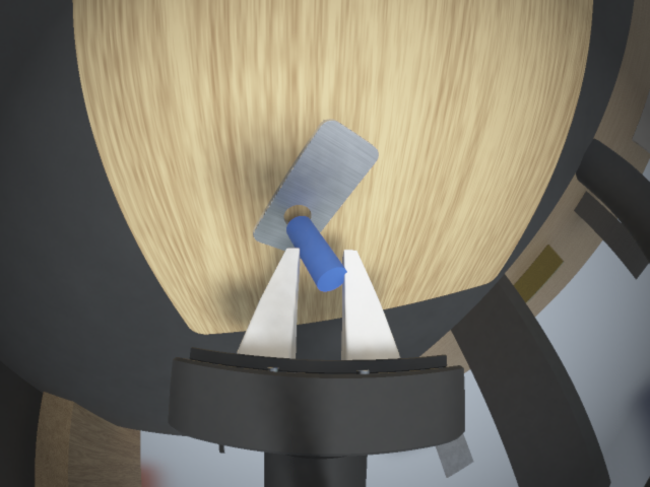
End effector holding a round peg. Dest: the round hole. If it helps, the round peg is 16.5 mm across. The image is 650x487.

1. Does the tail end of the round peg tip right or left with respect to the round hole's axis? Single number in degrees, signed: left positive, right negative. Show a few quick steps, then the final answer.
Tip at (299, 227)
30 mm back along its center line: (320, 260)
If it were straight, that would be at (307, 263)
The difference has a component of 13.3 px right
At about 1.93 px/mm, that's 13.3 / 1.93 = 6.9 mm
Its tail end leans asin(6.9 / 30) = 13° that way, so its tip points left
=> -13

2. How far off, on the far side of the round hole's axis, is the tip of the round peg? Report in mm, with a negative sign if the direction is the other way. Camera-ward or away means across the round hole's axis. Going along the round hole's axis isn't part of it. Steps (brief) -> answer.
Tip at (299, 227), round hole at (297, 216)
Gap along the axis ≈ 6.0 mm
Pushed straight in, it lands at (297, 221)
Its miss has a component of 4.9 px away from the camera
Scale that way ≈ 1.3 px/mm
Offset = 4.9 / 1.3 = 3.8 mm
=> 3.8
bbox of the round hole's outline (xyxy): [283, 204, 311, 227]
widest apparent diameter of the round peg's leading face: 27 px
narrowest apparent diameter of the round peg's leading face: 20 px
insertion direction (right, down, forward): [-0.20, -0.66, 0.72]
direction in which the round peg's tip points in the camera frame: [-0.42, -0.61, 0.67]
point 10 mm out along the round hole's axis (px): (299, 226)
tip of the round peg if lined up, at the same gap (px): (298, 222)
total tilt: 13°
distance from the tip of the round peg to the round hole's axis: 3.8 mm
